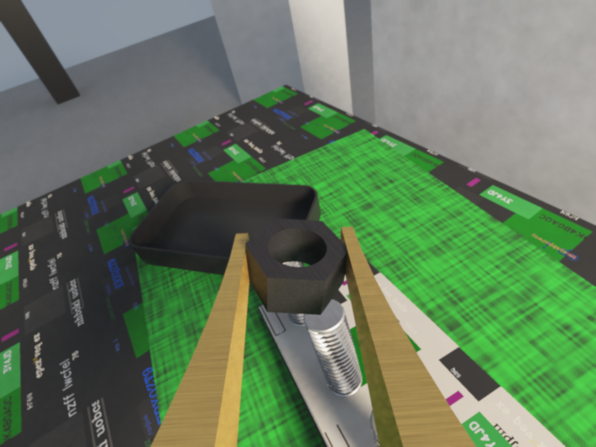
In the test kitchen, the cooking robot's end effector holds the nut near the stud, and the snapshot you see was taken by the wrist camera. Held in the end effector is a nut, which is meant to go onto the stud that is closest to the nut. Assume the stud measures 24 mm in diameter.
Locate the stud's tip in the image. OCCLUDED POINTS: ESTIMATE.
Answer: [323, 314]
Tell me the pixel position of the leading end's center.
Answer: [295, 280]
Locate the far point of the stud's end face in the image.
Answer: [318, 300]
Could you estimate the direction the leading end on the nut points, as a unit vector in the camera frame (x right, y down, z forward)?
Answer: [-0.05, 0.80, 0.59]
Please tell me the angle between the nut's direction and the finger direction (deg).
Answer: 88.6
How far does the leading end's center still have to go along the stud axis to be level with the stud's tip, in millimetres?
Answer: 42.0 mm
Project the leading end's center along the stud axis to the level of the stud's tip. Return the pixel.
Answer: [315, 335]
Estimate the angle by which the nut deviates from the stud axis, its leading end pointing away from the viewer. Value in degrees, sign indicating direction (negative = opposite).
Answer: 4.8
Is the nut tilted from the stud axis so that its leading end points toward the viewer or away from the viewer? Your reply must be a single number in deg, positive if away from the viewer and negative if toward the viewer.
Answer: 4.8
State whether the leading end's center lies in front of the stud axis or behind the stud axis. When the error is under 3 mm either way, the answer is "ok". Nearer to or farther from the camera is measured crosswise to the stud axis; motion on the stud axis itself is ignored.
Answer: in front
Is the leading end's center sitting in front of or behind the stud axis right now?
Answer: in front
